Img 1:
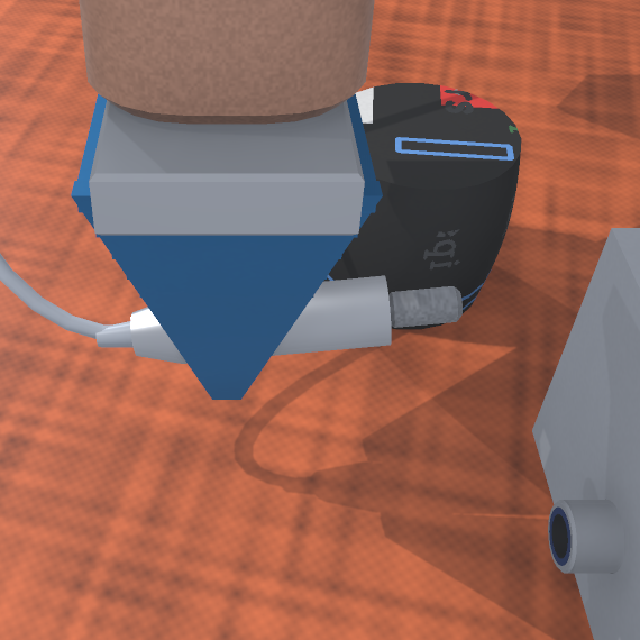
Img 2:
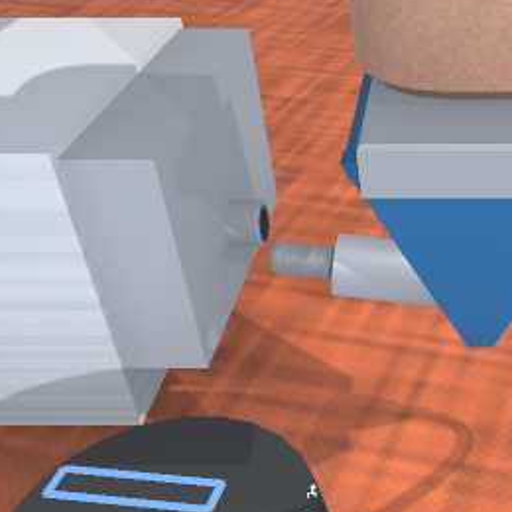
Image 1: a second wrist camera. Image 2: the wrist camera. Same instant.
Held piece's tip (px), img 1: (460, 303)
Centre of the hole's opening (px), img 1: (559, 536)
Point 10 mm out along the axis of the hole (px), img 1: (487, 536)
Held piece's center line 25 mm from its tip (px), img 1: (296, 319)
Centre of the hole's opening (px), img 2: (264, 223)
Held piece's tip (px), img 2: (271, 256)
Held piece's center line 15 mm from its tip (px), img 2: (359, 266)
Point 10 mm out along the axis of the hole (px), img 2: (311, 223)
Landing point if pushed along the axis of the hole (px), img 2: (210, 256)
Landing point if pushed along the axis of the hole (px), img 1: (528, 303)
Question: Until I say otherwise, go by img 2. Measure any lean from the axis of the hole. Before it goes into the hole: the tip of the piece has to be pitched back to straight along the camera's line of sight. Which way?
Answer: Away from the lens
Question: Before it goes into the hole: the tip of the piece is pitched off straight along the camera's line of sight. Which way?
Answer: Toward the lens
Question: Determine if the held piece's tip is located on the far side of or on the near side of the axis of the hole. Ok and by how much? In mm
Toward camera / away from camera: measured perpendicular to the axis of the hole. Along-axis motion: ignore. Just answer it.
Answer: 35 mm to the near side
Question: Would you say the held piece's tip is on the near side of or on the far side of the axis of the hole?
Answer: Near side
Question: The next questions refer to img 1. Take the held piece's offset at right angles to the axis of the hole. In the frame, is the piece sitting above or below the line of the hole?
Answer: Above
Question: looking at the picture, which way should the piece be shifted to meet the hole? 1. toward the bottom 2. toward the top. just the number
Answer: 1
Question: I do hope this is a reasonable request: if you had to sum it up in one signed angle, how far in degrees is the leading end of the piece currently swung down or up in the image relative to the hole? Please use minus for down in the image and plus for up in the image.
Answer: +4.8°
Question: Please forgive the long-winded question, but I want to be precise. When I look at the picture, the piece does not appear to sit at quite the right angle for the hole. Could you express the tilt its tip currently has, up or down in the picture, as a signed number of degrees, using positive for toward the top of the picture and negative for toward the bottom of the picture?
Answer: +4.8°
